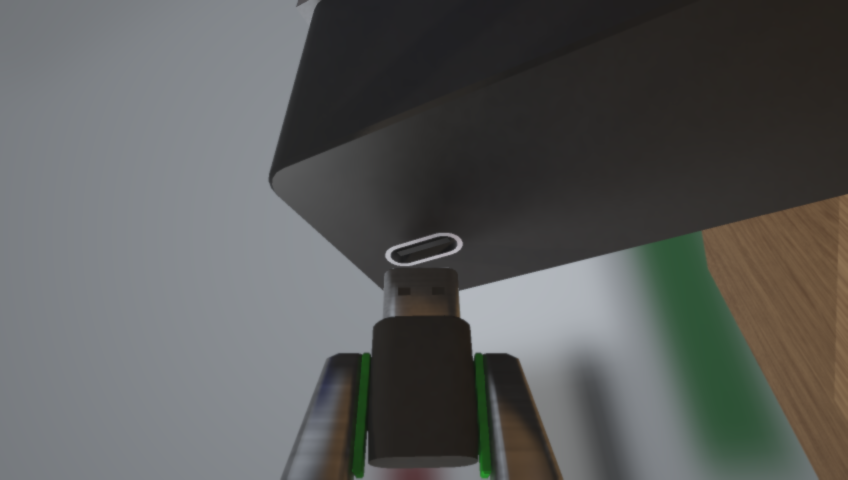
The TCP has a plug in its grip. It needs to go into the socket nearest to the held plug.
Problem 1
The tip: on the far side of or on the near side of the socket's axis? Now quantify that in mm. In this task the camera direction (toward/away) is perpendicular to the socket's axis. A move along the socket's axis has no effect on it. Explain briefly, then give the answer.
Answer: Tip at (421, 274), socket at (423, 250)
Gap along the axis ≈ 6.7 mm
Pushed straight in, it lands at (421, 247)
Its miss has a component of 2.4 px to the near side
Scale that way ≈ 2.73 px/mm
Offset = 2.4 / 2.73 = 0.9 mm
So: 0.9 mm to the near side
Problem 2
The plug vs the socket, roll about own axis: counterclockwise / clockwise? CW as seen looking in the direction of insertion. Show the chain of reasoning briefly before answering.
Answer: Across its tip, its midline runs from (384, 274) to (457, 273)
Matched to the socket, that would run from (389, 282) to (454, 265)
So it's rolled about 26° clockwise
So: clockwise
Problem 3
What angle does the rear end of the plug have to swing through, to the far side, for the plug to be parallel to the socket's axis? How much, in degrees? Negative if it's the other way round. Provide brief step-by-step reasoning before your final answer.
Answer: Tip at (421, 274)
30 mm back along its center line: (422, 429)
If it were straight, that would be at (420, 428)
The difference has a component of 1.1 px to the far side
At about 1.68 px/mm, that's 1.1 / 1.68 = 0.7 mm
Its rear end leans asin(0.7 / 30) = 1° that way, so its tip points to the near side
So: -1
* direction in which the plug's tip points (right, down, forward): [-0.02, -0.81, 0.59]
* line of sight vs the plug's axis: 59°
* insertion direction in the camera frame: [-0.01, -0.80, 0.61]
